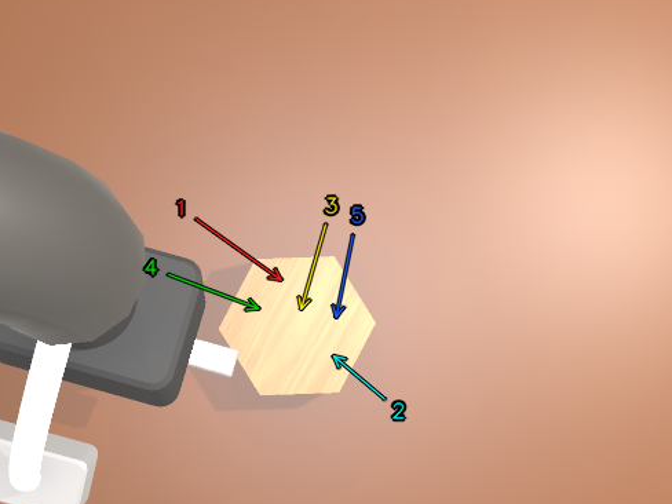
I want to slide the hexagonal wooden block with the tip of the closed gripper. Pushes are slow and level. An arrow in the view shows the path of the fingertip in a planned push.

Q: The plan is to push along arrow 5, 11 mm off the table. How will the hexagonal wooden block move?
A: It slides, and turns clockwise by about 20° (seen from above).

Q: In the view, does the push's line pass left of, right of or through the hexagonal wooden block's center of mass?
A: Right of it

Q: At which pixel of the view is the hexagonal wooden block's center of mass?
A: (298, 324)

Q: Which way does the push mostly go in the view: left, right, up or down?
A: down

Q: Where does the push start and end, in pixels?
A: From (352, 234) to (336, 317)
